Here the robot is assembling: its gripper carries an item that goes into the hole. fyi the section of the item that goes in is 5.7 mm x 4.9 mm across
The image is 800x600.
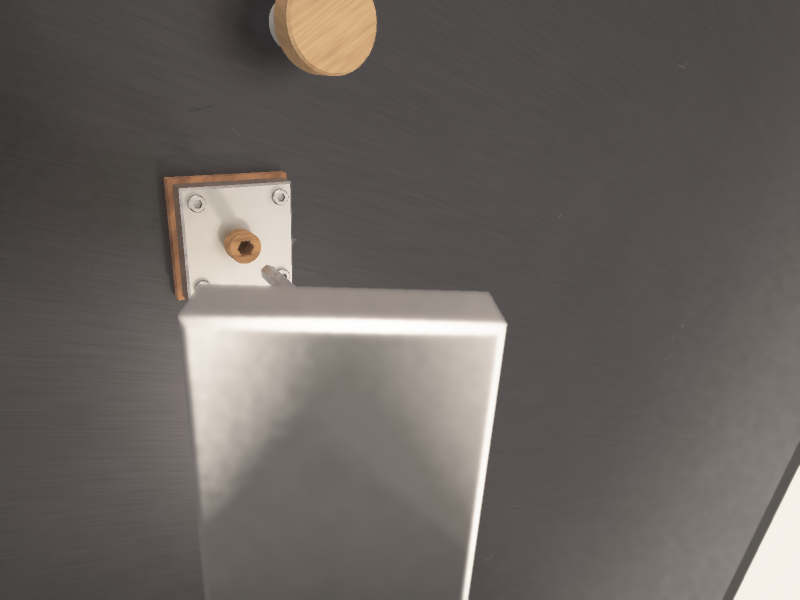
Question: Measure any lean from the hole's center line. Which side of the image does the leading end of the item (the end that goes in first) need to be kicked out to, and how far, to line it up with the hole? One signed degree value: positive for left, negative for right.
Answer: 3°

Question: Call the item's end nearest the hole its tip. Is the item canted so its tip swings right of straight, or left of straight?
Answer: Right

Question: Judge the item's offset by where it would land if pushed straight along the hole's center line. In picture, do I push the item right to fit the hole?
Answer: No

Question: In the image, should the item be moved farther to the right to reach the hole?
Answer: No

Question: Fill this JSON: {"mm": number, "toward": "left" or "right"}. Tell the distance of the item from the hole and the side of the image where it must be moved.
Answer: {"mm": 4, "toward": "left"}

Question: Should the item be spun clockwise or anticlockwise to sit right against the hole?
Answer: anticlockwise

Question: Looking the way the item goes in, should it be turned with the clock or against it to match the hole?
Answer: Against it

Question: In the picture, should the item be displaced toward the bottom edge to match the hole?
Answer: No
